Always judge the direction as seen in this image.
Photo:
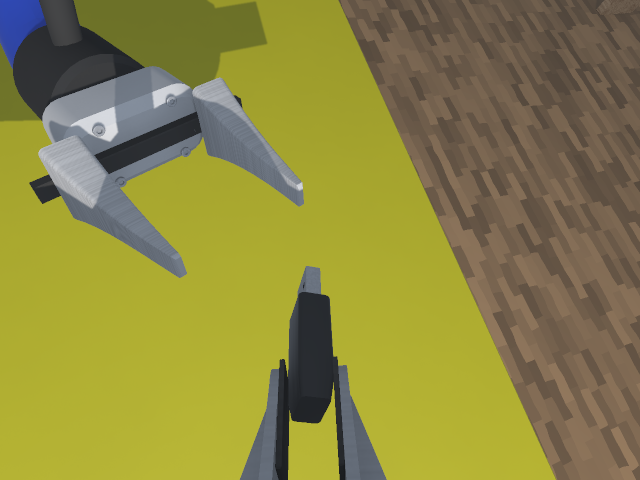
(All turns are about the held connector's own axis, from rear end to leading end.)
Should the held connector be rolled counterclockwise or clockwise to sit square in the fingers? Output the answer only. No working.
counterclockwise

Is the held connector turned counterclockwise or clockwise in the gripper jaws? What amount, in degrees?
clockwise, 18 deg
